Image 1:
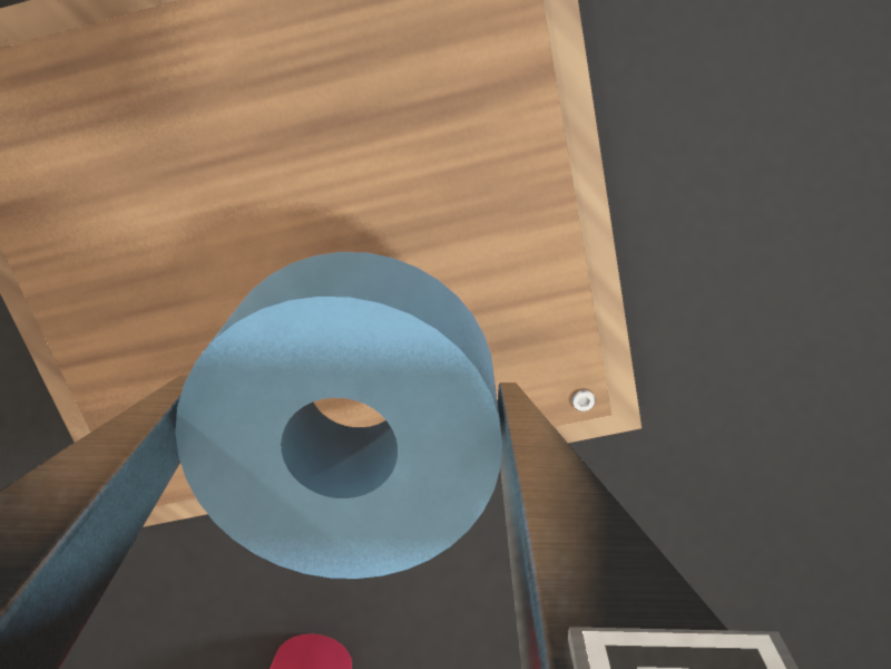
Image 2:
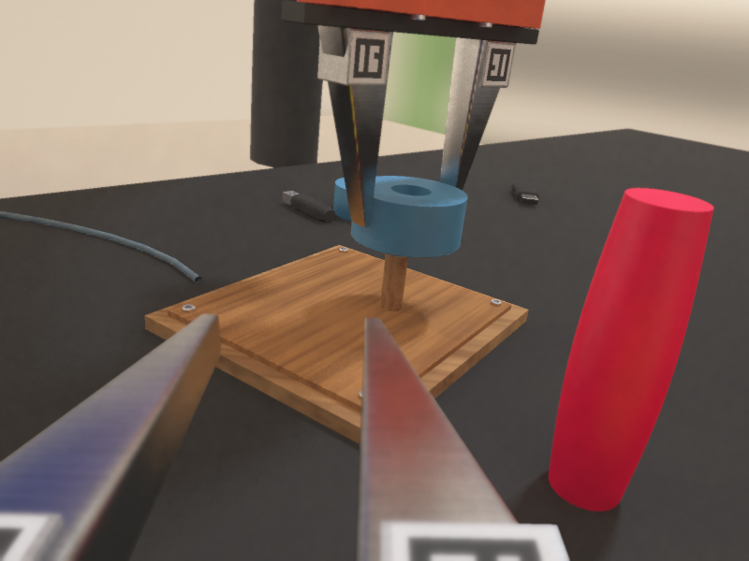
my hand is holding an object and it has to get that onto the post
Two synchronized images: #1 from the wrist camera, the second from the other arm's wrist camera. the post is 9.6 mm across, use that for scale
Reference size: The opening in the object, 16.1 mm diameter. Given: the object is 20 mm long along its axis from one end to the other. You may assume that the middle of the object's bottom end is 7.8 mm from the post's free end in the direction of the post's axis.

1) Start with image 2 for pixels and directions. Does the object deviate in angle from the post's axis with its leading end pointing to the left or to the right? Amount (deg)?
Right, 0.2 degrees
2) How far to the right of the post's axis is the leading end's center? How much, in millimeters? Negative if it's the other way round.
+3
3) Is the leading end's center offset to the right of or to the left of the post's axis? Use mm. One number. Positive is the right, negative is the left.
+3
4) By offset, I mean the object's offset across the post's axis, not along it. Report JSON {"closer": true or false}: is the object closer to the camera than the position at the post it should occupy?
{"closer": true}
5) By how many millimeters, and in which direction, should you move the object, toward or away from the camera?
2 mm away from the camera
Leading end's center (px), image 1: (356, 384)
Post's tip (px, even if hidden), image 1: (358, 347)
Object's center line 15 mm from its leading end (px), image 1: (344, 431)
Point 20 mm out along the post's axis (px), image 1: (343, 402)
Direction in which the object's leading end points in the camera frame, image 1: [0.01, -0.39, 0.92]
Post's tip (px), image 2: (397, 253)
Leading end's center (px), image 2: (405, 237)
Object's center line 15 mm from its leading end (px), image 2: (409, 202)
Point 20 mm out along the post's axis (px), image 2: (402, 207)
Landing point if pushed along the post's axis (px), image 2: (403, 255)
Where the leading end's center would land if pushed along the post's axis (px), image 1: (362, 363)
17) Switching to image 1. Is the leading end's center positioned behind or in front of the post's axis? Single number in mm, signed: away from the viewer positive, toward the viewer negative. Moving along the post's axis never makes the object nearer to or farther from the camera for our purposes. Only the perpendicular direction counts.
+3
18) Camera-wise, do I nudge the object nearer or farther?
nearer
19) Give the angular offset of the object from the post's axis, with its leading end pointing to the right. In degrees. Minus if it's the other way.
+0.2
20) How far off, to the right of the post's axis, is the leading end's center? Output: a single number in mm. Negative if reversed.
+1
